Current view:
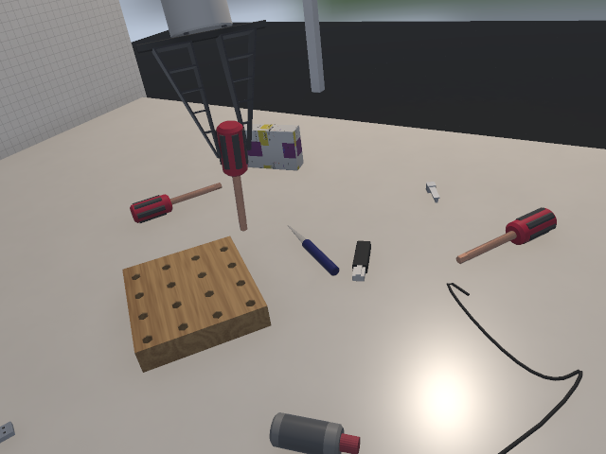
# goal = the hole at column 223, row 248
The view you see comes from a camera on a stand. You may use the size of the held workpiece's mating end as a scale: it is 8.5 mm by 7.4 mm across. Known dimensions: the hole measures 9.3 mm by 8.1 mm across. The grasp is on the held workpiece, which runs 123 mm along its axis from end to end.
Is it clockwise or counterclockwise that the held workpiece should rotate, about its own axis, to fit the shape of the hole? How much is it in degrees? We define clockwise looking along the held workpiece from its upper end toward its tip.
Hard to tell from this view: somewhere between 31 degrees clockwise and 21 degrees counterclockwise. I'd look again from closer, or from another side.
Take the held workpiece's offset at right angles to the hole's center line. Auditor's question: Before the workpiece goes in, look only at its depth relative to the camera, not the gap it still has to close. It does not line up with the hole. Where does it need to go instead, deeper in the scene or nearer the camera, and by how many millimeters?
Nearer the camera, 14.4 mm
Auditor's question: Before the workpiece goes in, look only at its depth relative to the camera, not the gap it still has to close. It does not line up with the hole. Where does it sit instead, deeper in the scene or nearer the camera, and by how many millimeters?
Deeper in the scene, 14.4 mm
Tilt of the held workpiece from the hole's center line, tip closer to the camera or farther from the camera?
Farther
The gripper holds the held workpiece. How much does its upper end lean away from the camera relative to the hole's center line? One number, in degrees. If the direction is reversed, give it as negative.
-5
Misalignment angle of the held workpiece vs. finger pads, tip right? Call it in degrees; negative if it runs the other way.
-2
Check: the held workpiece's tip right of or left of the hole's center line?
Right
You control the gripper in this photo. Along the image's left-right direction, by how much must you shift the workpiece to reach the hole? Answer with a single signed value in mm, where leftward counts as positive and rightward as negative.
+25.3 mm
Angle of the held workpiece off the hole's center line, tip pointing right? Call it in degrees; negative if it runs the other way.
-3
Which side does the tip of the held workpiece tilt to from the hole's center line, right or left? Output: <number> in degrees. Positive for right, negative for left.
-3
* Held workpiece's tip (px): (243, 229)
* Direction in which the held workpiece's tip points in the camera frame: [0.05, 0.80, 0.60]
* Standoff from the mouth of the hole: 9.6 mm
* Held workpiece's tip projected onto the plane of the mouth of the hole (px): (245, 236)
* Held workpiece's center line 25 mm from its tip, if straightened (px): (239, 209)
